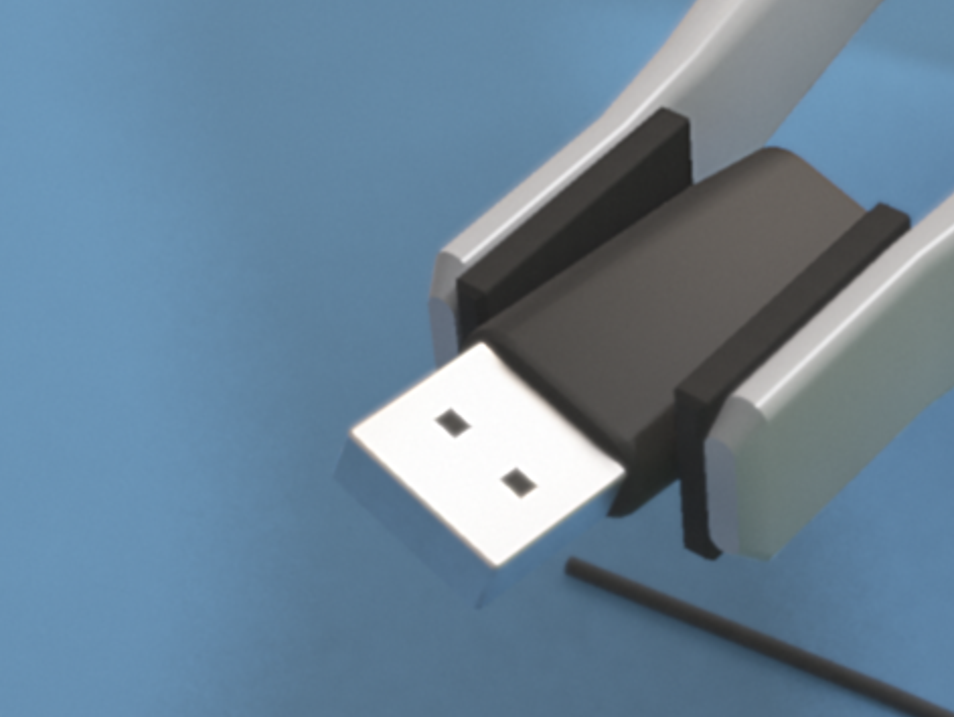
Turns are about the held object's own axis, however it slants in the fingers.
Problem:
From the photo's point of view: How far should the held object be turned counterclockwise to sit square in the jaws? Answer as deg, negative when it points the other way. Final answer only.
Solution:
+19
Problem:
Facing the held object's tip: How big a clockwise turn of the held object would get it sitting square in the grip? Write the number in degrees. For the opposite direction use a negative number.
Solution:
-19
